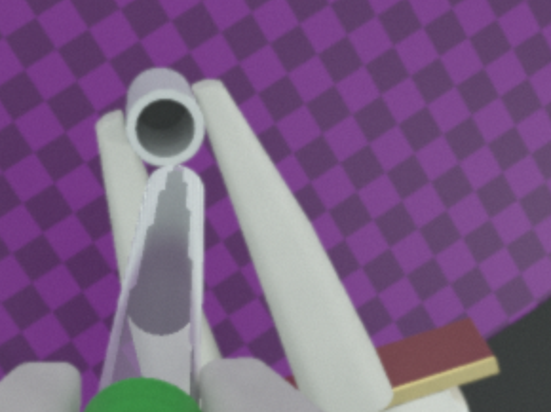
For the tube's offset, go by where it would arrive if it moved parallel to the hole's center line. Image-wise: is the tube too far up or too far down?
Too far down
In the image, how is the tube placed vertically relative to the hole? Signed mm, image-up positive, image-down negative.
-2.8 mm
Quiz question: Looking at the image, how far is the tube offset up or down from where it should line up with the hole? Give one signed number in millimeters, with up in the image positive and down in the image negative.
-2.8 mm
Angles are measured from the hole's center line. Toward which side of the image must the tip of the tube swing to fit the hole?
Left
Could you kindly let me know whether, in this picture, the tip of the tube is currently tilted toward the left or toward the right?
The tip is tilted toward the right.
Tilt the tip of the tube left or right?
Left
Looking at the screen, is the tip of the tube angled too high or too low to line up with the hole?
Too high
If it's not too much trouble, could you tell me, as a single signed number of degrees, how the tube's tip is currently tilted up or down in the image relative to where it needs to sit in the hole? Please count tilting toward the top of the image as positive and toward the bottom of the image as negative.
+3°
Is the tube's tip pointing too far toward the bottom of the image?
No
